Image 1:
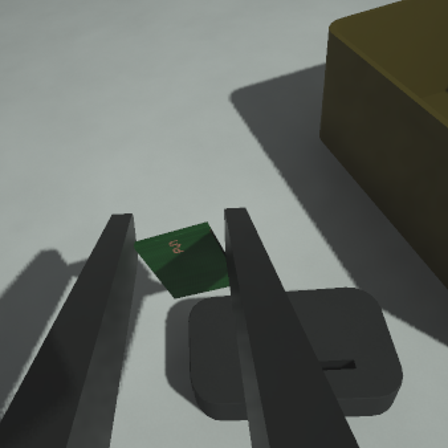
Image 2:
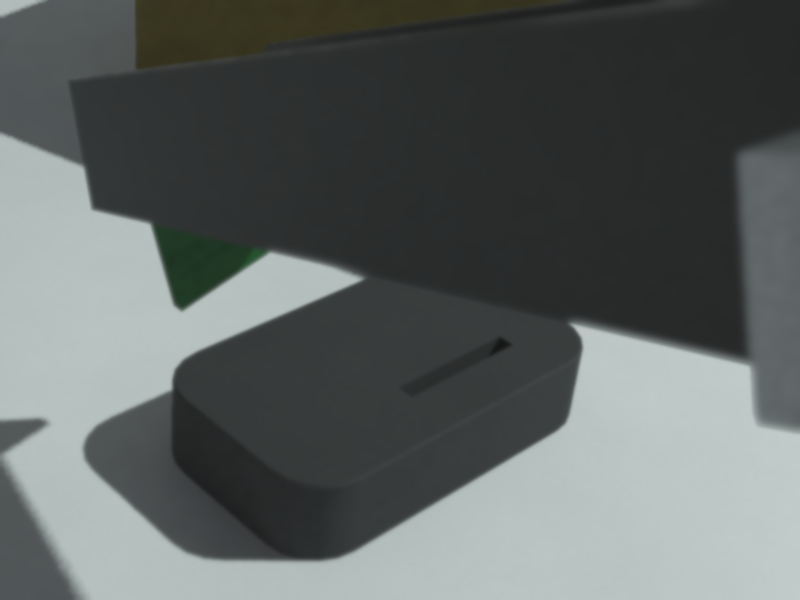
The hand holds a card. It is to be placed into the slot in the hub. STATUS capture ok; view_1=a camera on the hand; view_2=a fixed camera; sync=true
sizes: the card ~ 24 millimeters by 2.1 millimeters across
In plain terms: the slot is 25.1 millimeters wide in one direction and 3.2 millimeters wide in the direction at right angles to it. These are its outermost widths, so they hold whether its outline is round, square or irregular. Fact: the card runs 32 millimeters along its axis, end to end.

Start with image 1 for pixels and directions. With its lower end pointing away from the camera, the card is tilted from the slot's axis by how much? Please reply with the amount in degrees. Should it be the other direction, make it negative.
2

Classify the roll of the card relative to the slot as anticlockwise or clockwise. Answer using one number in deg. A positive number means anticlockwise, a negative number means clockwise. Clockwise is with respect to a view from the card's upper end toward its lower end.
0

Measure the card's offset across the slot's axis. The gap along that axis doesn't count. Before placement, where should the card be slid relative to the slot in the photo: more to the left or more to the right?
It should be slid more to the right.

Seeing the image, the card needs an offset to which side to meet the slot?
The right

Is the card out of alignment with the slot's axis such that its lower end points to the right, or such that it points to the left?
Right

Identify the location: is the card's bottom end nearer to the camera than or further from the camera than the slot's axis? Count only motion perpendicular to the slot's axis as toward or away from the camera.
Further
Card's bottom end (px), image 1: (207, 289)
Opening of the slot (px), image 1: (316, 366)
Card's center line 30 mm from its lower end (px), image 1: (171, 238)
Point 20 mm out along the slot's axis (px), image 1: (320, 337)
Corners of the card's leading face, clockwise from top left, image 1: (174, 294), (240, 279), (241, 284), (174, 299)
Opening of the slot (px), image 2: (457, 365)
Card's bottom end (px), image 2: (239, 268)
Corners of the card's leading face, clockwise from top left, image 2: (173, 306), (293, 226), (301, 232), (182, 312)
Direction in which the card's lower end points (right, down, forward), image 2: [0.09, 0.72, 0.69]
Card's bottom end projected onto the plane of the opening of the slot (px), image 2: (235, 384)
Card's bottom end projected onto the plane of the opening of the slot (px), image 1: (212, 322)

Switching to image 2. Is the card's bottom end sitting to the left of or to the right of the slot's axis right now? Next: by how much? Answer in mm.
Left, 36.7 mm

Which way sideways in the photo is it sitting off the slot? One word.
left
